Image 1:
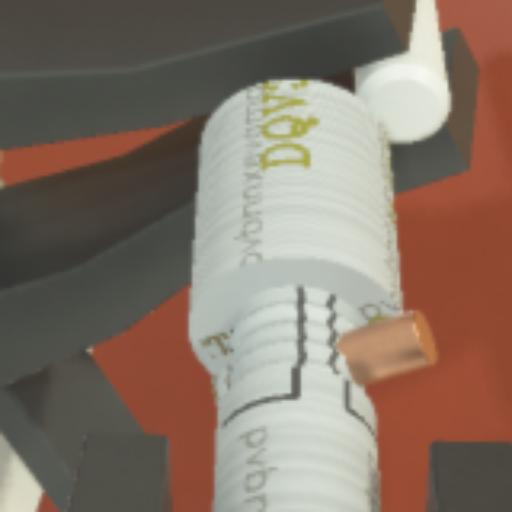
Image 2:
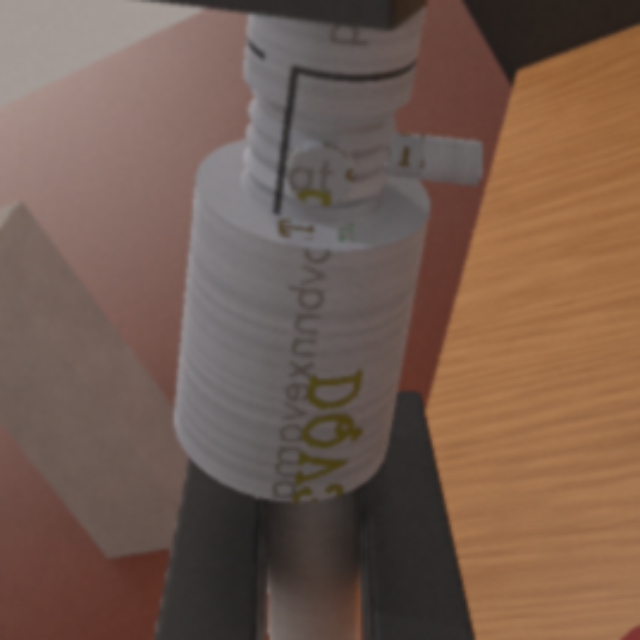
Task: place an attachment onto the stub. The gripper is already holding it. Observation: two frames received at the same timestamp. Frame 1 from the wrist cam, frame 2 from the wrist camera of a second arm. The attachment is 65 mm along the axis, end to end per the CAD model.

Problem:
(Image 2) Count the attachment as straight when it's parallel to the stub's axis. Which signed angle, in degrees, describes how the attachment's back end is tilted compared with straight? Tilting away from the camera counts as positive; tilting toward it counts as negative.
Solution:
-3.3°

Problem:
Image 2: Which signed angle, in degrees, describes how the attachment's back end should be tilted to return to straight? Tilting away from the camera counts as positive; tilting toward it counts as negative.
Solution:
+3.3°

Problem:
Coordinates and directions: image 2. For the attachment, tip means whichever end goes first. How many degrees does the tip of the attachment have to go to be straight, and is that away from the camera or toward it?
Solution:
3.3°, toward the camera

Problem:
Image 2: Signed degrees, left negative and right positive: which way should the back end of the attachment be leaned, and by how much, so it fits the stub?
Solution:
-7.4°

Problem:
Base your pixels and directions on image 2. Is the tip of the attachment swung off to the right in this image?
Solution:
No.

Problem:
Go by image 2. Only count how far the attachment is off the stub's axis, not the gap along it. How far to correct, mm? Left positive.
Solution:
-3.0 mm

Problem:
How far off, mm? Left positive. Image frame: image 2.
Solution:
3.0 mm

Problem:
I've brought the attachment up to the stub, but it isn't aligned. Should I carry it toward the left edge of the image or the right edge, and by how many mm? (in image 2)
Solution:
The right edge, 3.0 mm

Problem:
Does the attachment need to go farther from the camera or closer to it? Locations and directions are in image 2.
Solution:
Farther from the camera, by 11.4 mm.

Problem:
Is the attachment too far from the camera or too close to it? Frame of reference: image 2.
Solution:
Too close to the camera, by 11.4 mm.
